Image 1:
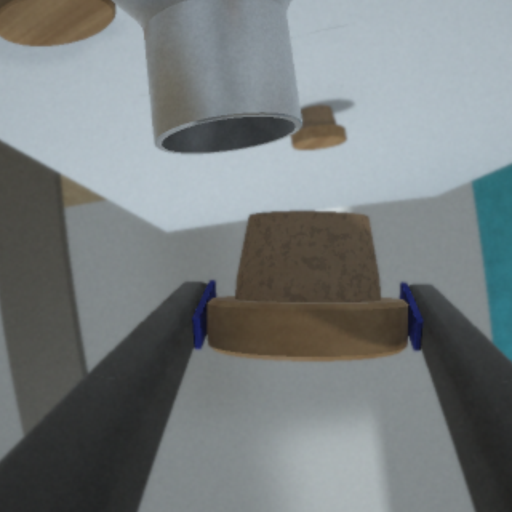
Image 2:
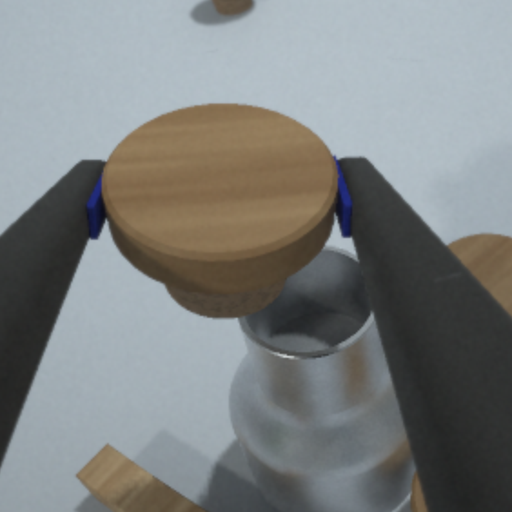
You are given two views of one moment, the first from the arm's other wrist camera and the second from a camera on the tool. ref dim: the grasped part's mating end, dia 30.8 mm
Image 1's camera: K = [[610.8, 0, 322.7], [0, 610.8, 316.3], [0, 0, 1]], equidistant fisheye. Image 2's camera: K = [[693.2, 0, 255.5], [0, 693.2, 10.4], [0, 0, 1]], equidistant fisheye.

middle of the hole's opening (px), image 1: (228, 136)
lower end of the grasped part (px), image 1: (308, 216)
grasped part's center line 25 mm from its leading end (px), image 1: (307, 332)
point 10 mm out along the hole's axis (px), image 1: (234, 178)
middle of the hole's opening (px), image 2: (308, 297)
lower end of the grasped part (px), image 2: (224, 270)
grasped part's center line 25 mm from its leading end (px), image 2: (219, 181)
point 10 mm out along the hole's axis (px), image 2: (303, 271)
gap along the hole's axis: 22 mm
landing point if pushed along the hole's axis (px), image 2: (242, 329)
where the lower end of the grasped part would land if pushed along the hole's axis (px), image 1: (294, 118)
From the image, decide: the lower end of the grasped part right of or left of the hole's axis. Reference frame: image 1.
right
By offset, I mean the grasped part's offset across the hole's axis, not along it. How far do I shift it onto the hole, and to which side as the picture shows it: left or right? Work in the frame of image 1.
15 mm to the left
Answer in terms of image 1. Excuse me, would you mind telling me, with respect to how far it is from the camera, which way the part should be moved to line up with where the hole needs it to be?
Farther from the camera
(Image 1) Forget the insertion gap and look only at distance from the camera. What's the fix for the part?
Move it away from the camera.
